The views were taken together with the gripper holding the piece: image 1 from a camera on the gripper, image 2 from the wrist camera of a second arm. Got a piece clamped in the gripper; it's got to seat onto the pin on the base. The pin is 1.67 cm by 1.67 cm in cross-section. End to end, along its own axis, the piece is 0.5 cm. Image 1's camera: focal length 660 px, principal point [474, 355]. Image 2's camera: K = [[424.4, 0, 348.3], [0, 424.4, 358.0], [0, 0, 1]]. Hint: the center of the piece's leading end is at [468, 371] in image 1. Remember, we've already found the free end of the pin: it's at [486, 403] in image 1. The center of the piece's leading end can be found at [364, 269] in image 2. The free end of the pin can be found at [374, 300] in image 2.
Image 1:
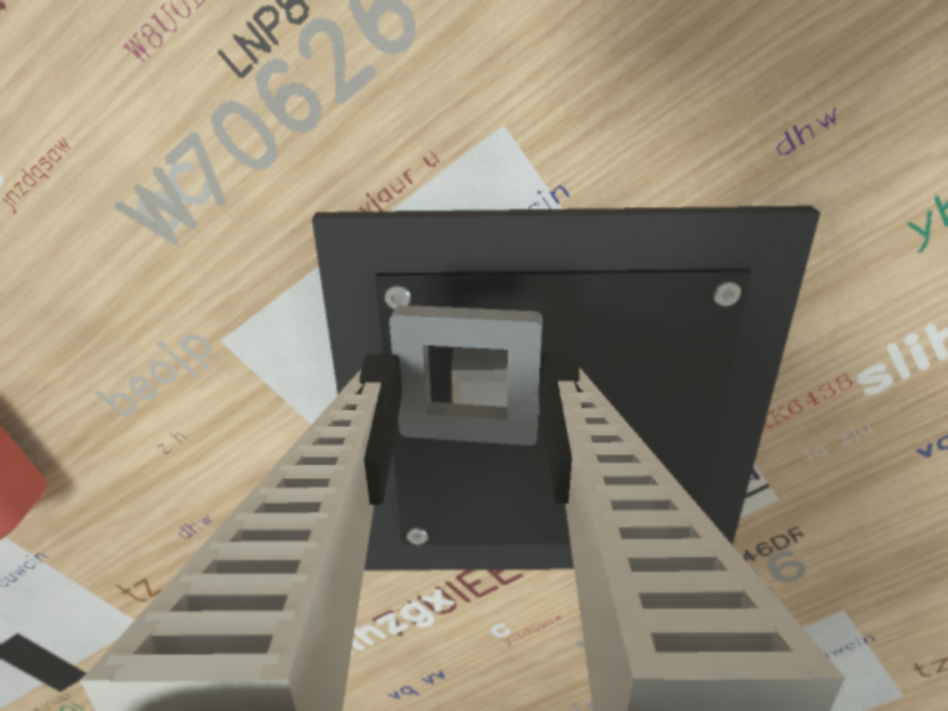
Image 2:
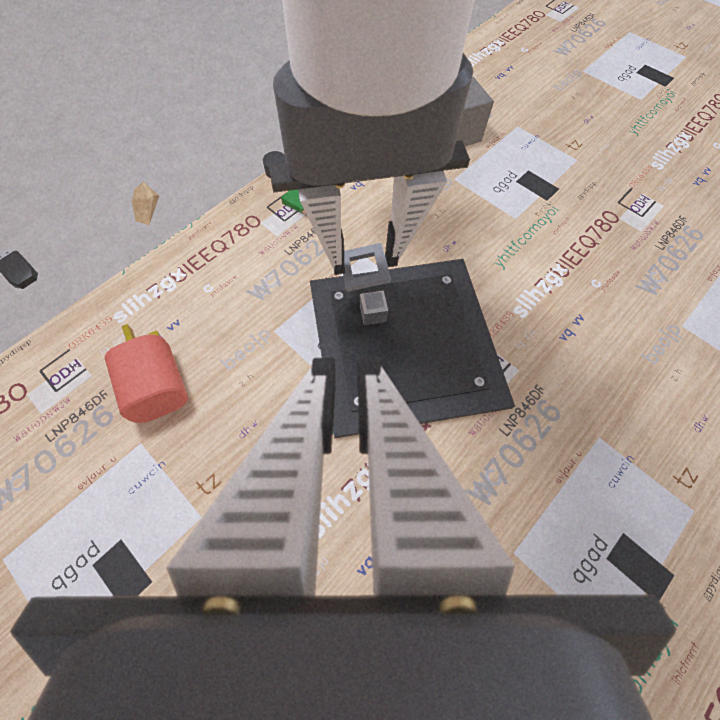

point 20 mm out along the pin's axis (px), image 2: [375, 284]
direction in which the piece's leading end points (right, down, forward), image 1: [0.13, -0.51, 0.85]
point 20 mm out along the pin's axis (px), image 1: [487, 455]
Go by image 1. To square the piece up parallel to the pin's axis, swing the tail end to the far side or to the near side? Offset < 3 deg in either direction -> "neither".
neither
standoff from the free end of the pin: 0.0133 m
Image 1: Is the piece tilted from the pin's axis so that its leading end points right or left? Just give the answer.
right
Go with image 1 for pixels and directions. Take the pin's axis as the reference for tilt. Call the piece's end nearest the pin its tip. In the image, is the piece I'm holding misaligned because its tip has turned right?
Yes
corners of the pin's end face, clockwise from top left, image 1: [459, 381], [512, 381], [512, 423], [461, 424]
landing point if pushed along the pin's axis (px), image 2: [364, 280]
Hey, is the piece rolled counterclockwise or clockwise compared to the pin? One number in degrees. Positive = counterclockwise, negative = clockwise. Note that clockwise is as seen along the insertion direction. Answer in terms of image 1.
0
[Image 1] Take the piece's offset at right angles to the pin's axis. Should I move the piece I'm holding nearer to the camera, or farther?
I should move it farther.
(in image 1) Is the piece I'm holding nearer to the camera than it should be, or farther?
It's nearer than it should be.
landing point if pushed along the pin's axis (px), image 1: [469, 340]
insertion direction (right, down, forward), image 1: [0.01, -0.52, 0.86]
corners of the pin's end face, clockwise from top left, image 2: [363, 294], [381, 291], [385, 307], [366, 309]
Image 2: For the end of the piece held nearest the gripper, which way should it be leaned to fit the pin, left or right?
right
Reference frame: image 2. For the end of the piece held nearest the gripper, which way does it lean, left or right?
left
